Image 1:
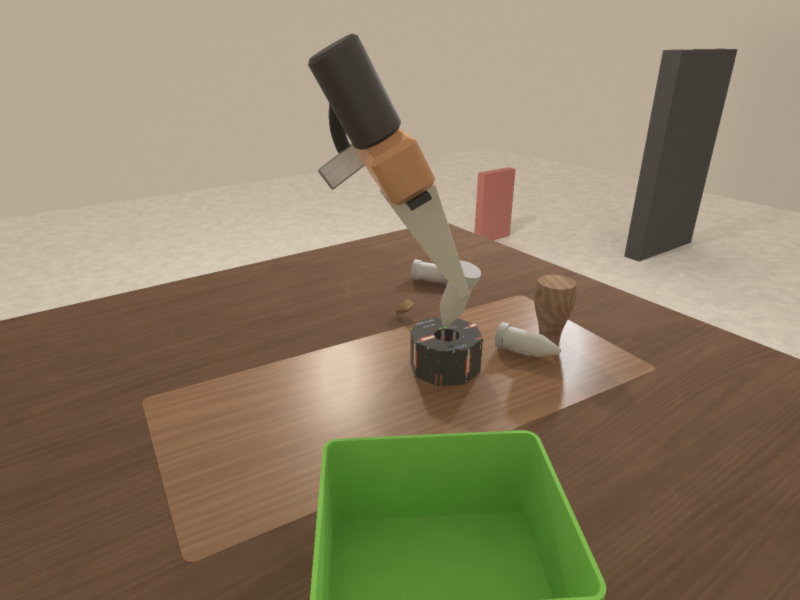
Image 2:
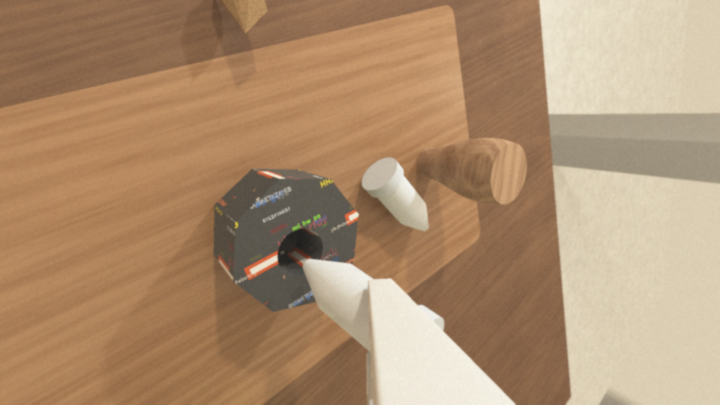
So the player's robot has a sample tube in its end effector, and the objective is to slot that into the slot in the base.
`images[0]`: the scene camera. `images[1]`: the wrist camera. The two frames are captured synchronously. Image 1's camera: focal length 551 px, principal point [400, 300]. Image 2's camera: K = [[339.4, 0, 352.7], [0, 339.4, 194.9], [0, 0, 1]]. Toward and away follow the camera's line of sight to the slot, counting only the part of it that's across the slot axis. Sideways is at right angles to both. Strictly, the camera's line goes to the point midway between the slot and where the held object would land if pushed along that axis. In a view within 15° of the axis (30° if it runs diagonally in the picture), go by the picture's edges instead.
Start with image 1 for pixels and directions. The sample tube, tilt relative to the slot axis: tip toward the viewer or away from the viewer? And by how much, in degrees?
8 degrees away
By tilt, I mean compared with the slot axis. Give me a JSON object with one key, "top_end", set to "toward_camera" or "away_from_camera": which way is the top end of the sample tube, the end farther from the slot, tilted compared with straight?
{"top_end": "toward_camera"}
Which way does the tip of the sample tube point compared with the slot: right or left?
Left
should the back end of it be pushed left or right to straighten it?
left
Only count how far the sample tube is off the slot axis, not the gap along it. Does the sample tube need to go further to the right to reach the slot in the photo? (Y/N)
Y
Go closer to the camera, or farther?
Farther.
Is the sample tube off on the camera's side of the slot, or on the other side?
the camera's side
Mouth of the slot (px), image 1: [446, 334]
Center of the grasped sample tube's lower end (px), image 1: [445, 325]
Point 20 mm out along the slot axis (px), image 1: [447, 317]
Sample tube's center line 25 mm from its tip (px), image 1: [452, 304]
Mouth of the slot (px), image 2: [301, 252]
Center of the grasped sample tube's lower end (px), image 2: [307, 264]
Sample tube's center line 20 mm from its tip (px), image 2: [335, 286]
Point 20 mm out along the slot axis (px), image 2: [320, 266]
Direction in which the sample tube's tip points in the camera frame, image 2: [-0.71, -0.36, 0.61]
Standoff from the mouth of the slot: 12.2 mm
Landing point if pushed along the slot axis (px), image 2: [296, 256]
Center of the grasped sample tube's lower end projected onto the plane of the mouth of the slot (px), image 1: [444, 335]
